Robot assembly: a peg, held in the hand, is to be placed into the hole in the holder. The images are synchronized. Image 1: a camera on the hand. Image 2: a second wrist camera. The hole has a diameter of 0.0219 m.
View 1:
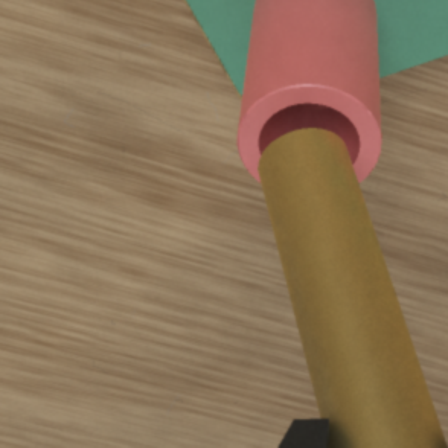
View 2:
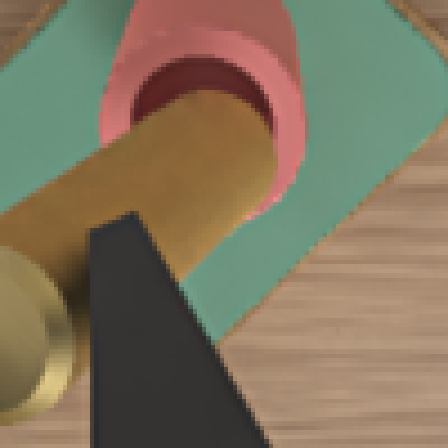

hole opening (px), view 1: [309, 144]
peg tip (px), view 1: [301, 155]
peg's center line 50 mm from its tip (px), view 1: [359, 351]
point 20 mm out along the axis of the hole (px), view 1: [306, 205]
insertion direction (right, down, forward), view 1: [-0.01, -0.56, 0.83]
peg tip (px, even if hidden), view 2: [216, 152]
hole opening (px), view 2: [201, 127]
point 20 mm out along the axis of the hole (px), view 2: [197, 165]
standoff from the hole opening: 6.9 mm
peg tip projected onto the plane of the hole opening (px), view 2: [217, 139]
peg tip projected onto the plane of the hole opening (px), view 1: [302, 135]

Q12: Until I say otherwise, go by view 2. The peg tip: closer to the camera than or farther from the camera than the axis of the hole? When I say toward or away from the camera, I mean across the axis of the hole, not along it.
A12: farther

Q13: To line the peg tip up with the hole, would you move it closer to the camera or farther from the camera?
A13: closer

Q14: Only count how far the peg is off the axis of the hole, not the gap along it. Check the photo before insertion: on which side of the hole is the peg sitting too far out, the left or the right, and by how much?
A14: The right, 2.5 mm

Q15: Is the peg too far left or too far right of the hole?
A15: right

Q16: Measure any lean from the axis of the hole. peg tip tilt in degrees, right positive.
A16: 16

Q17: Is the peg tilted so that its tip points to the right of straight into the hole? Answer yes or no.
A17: yes

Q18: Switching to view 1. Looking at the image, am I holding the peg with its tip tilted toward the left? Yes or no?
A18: Yes

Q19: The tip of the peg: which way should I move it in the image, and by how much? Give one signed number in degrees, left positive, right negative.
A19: -14°
